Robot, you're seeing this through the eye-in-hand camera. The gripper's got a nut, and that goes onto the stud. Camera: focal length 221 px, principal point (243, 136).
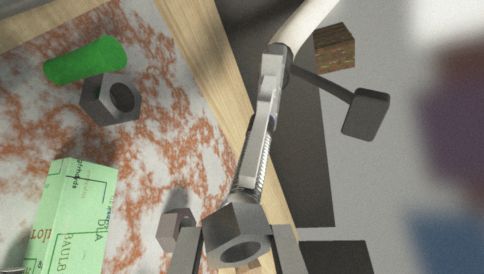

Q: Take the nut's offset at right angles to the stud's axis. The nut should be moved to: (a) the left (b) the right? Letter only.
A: b
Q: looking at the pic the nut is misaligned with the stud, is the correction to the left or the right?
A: to the right
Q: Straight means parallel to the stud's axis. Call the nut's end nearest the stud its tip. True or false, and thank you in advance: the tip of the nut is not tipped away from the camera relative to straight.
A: False
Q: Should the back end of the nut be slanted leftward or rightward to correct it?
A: It should be slanted leftward.
